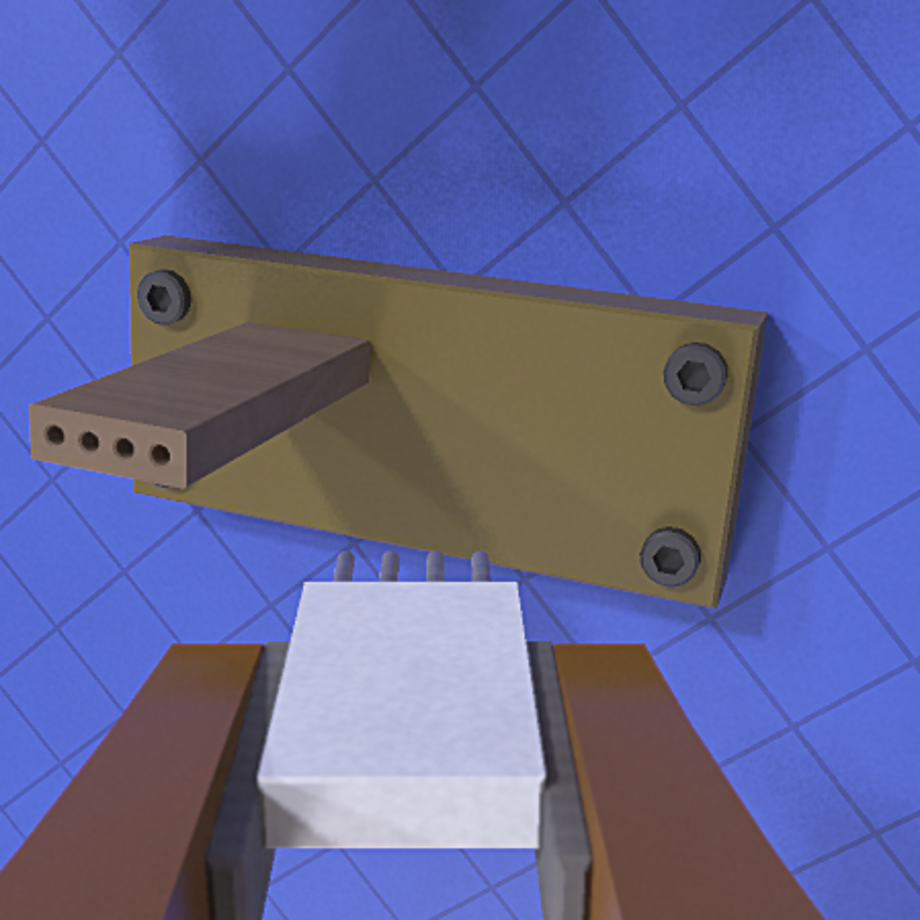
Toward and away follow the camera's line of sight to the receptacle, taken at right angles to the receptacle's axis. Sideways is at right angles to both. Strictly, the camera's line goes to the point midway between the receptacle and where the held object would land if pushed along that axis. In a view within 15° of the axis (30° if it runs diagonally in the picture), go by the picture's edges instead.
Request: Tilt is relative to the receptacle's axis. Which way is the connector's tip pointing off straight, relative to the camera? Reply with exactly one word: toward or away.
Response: away
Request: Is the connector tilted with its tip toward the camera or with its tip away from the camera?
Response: It's tilted 16° with its tip away from the camera.
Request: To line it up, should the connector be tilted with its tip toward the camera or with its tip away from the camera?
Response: Tilt it 16° with its tip toward the camera.
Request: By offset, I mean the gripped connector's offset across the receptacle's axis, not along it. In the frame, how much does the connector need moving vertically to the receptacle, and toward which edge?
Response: 21.4 mm, toward the top edge
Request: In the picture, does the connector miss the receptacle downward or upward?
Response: It misses downward in the picture.
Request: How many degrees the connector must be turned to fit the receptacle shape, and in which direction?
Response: 4° clockwise
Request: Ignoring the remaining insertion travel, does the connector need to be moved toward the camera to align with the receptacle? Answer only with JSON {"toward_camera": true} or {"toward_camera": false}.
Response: {"toward_camera": false}
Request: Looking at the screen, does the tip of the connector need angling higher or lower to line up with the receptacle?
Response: Lower
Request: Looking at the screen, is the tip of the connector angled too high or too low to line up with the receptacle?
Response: Too high
